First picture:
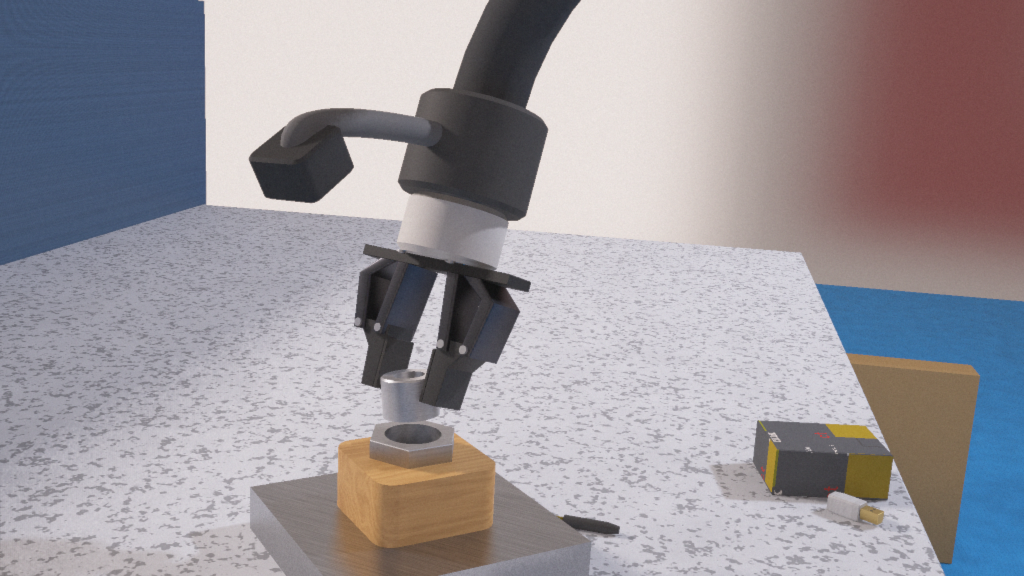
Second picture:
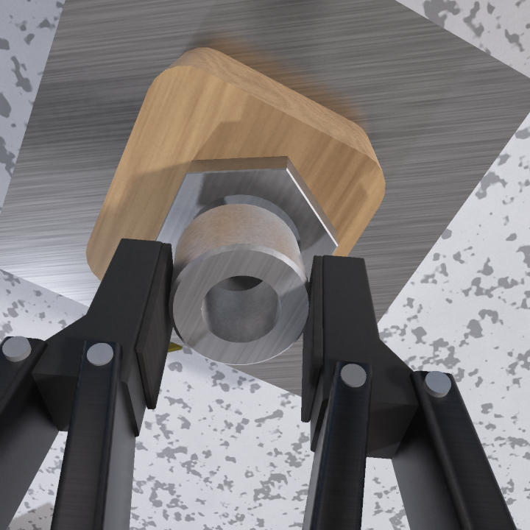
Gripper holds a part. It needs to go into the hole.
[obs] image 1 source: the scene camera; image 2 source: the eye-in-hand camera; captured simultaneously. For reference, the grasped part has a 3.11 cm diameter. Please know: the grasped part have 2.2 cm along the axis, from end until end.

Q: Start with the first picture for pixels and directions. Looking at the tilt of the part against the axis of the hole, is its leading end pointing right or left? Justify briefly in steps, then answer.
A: Leading end at (411, 414)
20 mm back along its center line: (409, 378)
If it were straight, that would be at (412, 379)
The difference has a component of 3.3 px left
At about 1.87 px/mm, that's 3.3 / 1.87 = 1.8 mm
Its tail end leans asin(1.8 / 20) = 5° that way, so its leading end points right
Answer: right

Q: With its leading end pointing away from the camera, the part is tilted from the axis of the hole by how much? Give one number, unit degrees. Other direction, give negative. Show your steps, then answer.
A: If it were straight, the part would be seen about 70° from end-on
It's seen about 75° from end-on
Its tail end leans 75 - 70 = 5° farther from the camera, so its leading end points closer to the camera
Answer: -5

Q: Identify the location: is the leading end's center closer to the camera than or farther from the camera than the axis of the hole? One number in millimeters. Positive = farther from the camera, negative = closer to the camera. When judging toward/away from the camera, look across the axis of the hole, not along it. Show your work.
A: The first picture: leading end at (411, 414), hole at (413, 433)
The second picture: leading end at (237, 261), hole at (242, 249)
Let g be the gap along the axis, d the offset away from the first picture's camera, and s the offset to the right in the first picture
s ≈ -1.2 mm
In the first picture it looks 10.2 mm out along the axis: 0.94 g + 0.35 d = 10.2
In the second picture it looks -0.8 mm across the axis (right is positive): 0.74 d - 0.68 s = -0.8
Solving: g = 11.7 mm, d = -2.2 mm
Answer: -2.2
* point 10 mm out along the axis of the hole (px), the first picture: (413, 416)
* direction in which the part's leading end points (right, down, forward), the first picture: [0.05, 0.99, 0.14]
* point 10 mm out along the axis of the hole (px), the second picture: (239, 267)
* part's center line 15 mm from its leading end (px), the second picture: (240, 293)
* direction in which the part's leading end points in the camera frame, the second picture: [-0.08, -0.48, 0.88]
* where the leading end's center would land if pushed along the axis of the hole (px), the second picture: (241, 241)
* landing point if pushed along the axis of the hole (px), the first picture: (410, 435)
